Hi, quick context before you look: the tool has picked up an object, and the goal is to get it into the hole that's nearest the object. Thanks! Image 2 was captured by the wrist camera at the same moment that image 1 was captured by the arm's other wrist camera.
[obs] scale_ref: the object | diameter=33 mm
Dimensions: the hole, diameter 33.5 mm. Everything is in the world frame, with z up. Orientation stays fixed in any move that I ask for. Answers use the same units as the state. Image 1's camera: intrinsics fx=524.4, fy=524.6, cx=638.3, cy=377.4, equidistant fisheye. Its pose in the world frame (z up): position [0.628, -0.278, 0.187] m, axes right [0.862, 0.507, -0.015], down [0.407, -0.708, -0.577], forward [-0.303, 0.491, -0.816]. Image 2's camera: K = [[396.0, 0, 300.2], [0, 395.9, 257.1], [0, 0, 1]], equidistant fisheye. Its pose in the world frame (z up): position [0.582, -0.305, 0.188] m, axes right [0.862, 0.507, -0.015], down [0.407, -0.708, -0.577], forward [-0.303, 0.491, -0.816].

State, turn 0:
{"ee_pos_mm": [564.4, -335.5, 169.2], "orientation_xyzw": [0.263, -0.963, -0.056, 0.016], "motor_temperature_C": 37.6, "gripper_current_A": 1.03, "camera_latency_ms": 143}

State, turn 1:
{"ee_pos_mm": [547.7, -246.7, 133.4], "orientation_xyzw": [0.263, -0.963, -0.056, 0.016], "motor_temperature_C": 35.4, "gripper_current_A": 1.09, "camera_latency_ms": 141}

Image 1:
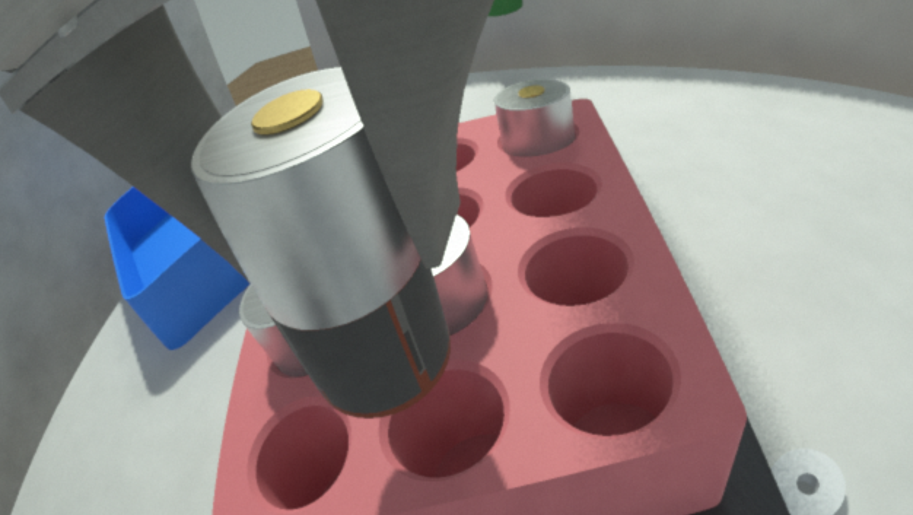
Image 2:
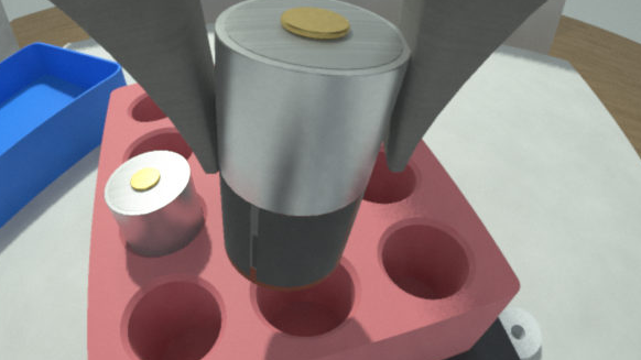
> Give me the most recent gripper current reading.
1.09 A
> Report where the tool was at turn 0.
[564.4, -335.5, 169.2]
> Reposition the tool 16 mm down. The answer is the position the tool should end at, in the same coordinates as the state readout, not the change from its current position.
[547.7, -246.7, 117.4]
